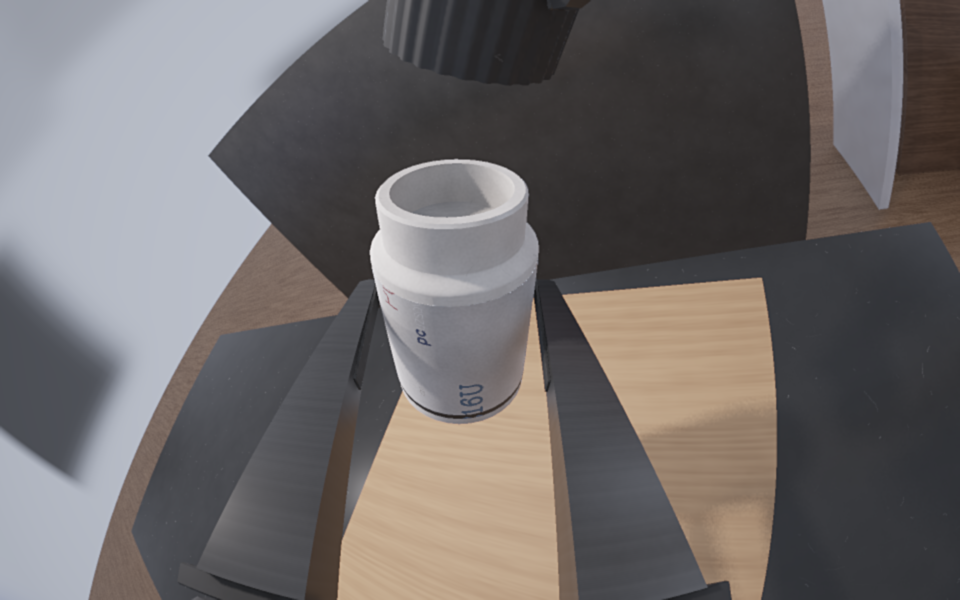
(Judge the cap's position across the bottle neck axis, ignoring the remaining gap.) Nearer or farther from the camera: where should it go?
nearer
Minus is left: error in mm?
5.9 mm
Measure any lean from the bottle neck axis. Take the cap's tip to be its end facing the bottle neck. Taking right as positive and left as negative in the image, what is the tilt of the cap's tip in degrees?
-12°
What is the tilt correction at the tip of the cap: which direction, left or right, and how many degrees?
Right, 12°
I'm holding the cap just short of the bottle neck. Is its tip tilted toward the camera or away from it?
Away from the camera.
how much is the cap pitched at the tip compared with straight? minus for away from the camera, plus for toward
-15°
